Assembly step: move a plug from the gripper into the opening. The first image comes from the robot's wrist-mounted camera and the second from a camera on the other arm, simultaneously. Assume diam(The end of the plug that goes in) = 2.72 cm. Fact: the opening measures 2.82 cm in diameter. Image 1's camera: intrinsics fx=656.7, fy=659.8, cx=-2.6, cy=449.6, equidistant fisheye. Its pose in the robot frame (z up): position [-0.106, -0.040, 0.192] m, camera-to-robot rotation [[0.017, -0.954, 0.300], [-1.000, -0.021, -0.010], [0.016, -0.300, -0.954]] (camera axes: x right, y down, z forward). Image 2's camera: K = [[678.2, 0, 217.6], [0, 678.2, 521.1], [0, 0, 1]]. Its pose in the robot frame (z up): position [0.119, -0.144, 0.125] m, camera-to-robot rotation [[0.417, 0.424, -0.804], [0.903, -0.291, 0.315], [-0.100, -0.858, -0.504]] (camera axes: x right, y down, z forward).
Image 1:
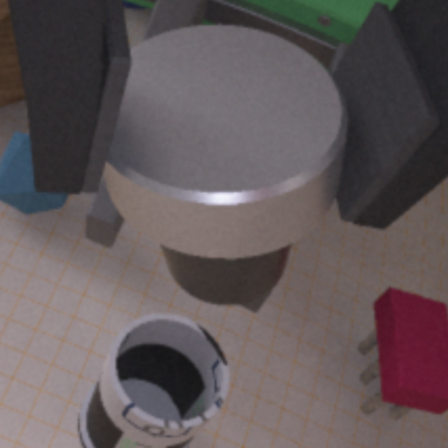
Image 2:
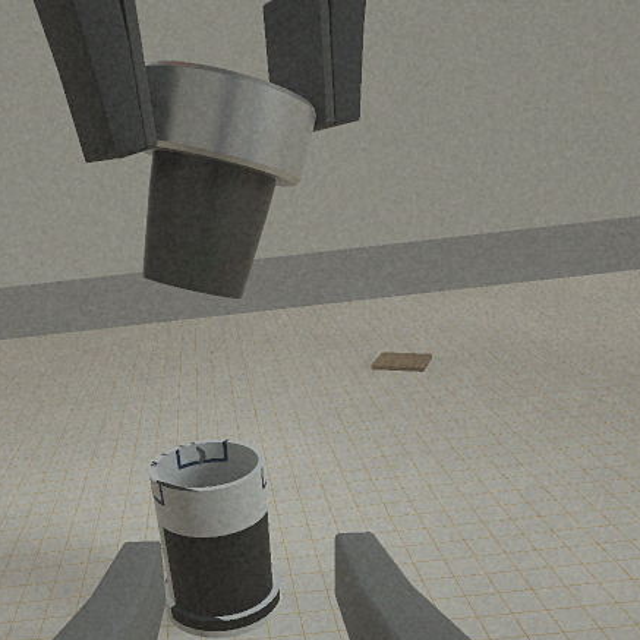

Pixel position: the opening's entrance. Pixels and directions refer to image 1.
(170, 368)
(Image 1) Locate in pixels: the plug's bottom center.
(226, 252)
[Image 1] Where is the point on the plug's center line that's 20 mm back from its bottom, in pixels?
(222, 185)
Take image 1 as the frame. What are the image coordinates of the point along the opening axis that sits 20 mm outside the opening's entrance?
(192, 331)
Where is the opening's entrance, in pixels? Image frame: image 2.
(206, 463)
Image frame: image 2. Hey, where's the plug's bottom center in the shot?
(192, 287)
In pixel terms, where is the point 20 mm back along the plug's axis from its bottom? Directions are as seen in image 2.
(210, 194)
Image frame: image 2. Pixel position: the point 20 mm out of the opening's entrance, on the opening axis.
(198, 393)
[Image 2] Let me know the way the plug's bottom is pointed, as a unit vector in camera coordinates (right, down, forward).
[-0.21, 0.90, 0.38]
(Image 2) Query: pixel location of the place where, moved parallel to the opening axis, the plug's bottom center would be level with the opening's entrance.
(213, 467)
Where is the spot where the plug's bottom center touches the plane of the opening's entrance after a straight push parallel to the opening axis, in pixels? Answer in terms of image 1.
(167, 356)
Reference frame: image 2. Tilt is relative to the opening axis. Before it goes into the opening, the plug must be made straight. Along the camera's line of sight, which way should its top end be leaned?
Toward the camera
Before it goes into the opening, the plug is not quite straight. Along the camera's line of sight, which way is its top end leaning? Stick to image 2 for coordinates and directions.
Away from the camera
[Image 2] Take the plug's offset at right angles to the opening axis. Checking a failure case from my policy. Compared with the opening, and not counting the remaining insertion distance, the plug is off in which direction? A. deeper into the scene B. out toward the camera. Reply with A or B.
B
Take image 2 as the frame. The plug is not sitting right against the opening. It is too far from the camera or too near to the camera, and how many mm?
Too near to the camera, by 2.9 mm.
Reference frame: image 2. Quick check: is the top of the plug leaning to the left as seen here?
No.
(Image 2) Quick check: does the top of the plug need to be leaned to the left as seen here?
Yes.
